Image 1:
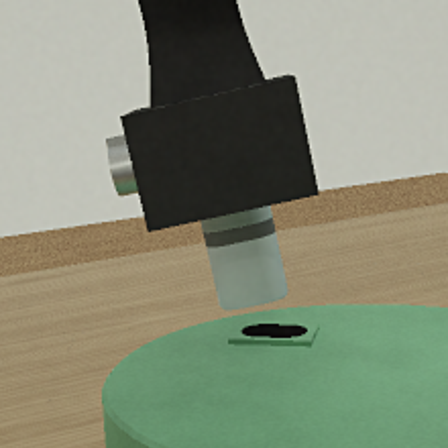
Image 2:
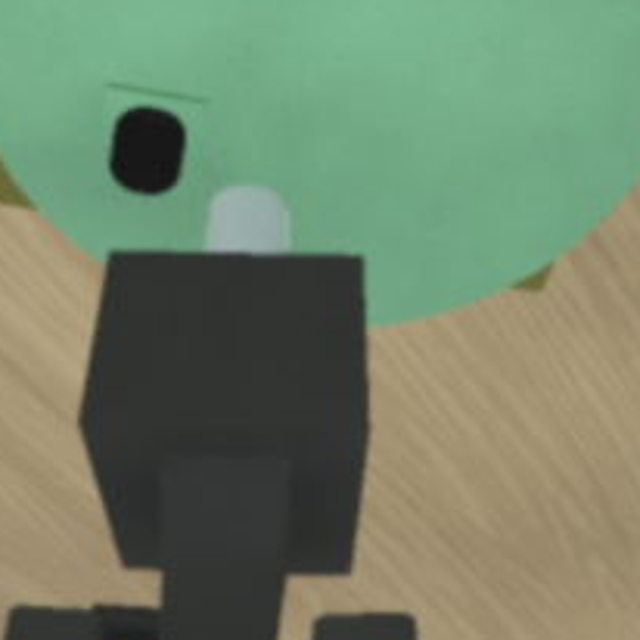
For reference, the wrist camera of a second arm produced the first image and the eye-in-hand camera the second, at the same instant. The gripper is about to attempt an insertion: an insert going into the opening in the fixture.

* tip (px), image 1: x=254, y=300
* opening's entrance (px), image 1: x=274, y=330
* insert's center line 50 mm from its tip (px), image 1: x=202, y=63
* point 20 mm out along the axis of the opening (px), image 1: x=271, y=244
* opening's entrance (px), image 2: x=147, y=151
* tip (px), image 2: x=248, y=222
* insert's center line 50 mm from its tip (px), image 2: x=226, y=562
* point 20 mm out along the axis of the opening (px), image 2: x=130, y=234
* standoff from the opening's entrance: 11.2 mm
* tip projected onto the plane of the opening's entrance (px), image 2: x=250, y=177
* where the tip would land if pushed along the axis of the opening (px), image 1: x=255, y=350

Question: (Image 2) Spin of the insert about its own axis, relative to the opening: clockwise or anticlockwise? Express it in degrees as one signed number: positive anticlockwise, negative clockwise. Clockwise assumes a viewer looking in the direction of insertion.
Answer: 11.6

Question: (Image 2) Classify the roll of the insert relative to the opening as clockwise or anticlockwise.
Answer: anticlockwise

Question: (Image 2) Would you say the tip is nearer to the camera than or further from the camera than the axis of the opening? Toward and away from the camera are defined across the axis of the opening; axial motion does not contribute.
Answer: further

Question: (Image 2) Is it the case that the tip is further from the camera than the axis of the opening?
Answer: yes

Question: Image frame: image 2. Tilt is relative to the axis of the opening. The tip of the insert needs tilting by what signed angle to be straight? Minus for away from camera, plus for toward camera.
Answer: -10.3°

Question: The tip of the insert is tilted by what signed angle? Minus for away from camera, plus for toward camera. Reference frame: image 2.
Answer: +10.3°
